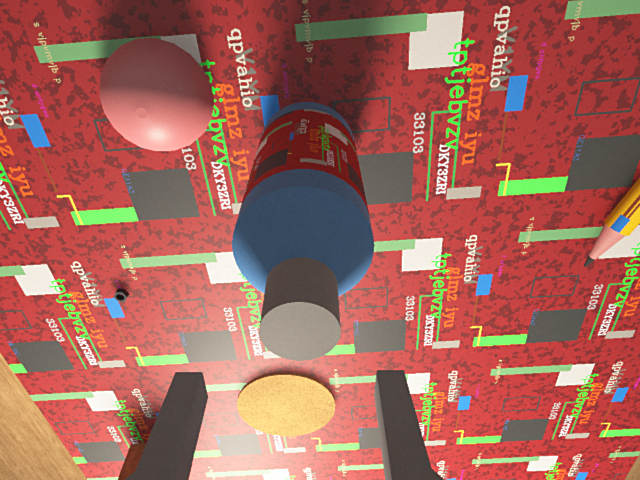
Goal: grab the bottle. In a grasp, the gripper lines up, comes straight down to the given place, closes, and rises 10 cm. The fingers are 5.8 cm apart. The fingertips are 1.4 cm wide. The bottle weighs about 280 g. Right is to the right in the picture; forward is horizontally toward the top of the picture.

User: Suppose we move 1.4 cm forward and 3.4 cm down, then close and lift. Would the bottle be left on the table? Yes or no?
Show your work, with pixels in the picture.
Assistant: Open fingertips: (220, 288) and (368, 287)
Their height above the table: 14.1 cm
Way in: clear.
The fingers overlap it by 2.5 cm from their tips.
Width at the pads: 2.7 cm
Once gripped, the pads press on it head-on.
Weight: about 280 g
Center of mass: (305, 198), 0.1 cm horizontally from the middle of where it's gripped
The pads can hold that.
Answer: No

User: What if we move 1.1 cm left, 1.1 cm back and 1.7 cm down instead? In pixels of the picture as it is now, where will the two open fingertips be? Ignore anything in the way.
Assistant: (189, 366) and (339, 365)

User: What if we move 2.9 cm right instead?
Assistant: (290, 384) and (460, 382)

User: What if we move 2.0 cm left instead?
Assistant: (147, 385) and (317, 383)

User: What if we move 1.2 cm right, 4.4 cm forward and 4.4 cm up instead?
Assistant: (186, 422) and (472, 419)
